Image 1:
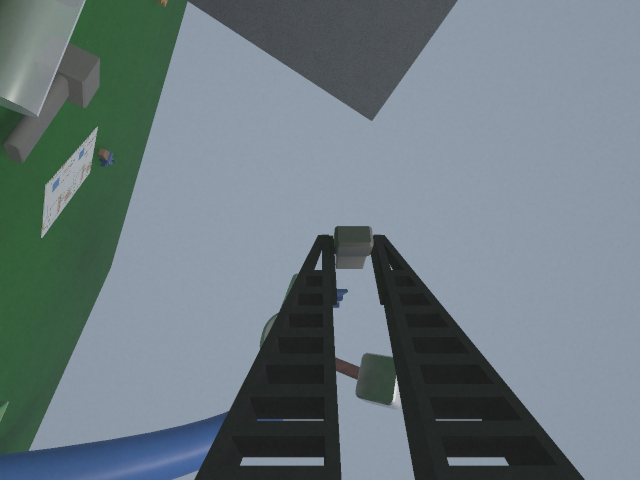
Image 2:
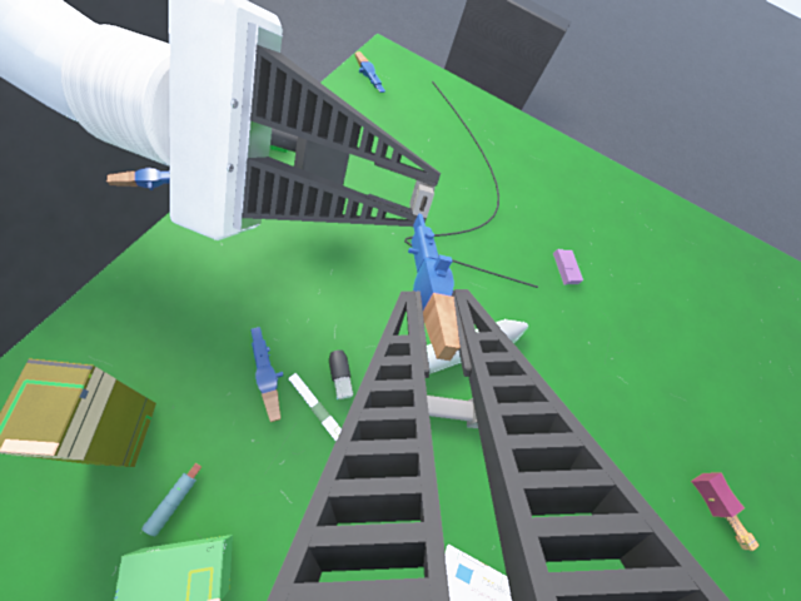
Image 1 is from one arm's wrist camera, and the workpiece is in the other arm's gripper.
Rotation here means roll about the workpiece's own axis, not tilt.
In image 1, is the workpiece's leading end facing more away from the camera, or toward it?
toward
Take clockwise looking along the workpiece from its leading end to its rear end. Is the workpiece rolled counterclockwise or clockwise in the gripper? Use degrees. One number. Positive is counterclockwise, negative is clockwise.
20
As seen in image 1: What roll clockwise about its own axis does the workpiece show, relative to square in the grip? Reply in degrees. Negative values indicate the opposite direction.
-20
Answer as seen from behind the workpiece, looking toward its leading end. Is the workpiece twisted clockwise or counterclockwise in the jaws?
clockwise
